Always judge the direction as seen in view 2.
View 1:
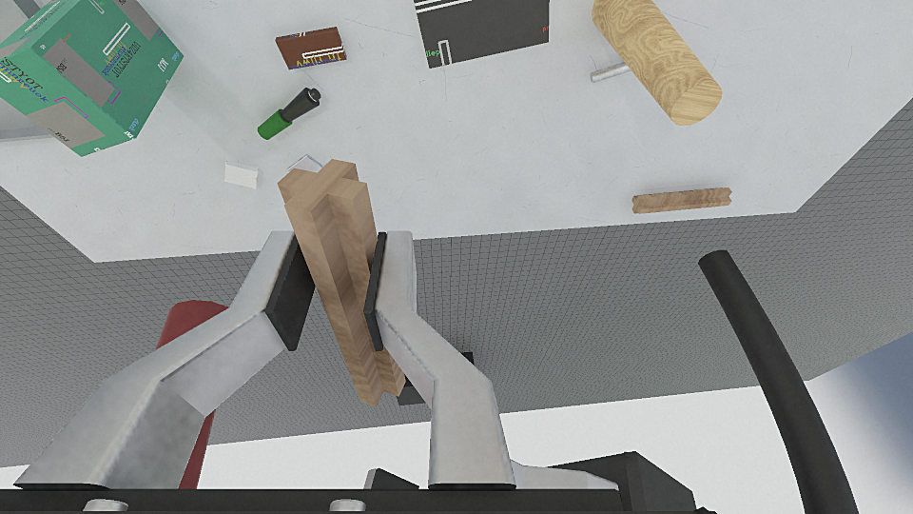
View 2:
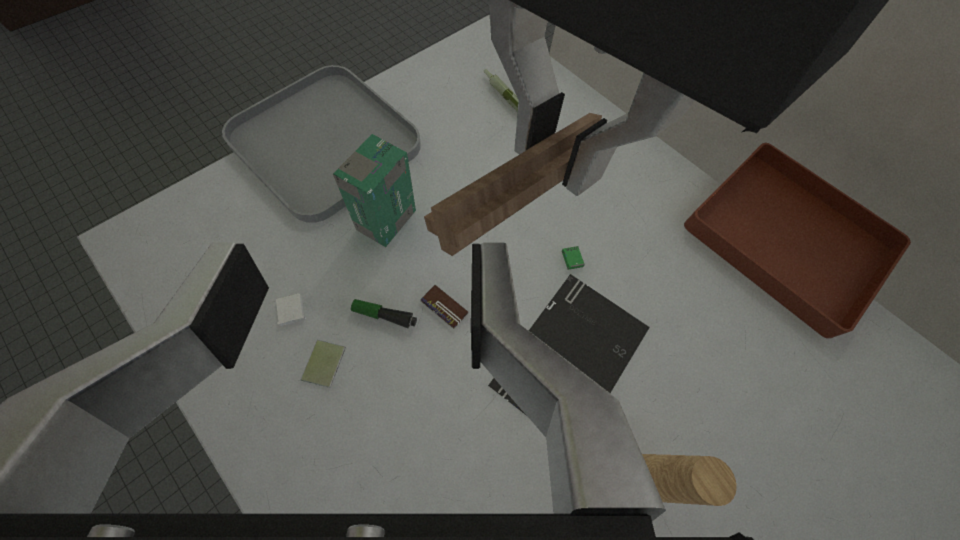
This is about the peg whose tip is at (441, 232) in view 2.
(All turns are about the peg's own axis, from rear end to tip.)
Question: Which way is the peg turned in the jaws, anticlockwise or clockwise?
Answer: Anticlockwise
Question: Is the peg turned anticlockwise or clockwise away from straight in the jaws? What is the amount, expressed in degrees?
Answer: Anticlockwise, 19°
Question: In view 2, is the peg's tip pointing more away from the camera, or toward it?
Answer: Toward
